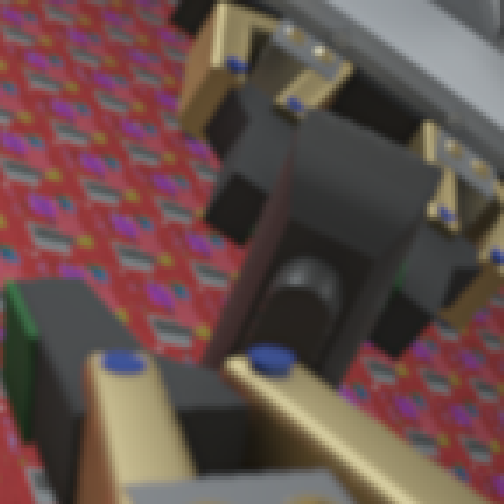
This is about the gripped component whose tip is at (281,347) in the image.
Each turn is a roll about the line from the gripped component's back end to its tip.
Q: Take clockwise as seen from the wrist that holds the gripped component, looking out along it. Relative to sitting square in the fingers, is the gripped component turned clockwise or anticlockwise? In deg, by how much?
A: 13 deg clockwise
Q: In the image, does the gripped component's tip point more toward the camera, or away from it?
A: toward
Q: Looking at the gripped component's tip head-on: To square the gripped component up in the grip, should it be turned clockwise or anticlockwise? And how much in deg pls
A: 13 deg clockwise
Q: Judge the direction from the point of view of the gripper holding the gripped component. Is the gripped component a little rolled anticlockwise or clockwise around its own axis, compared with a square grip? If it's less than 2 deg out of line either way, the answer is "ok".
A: clockwise
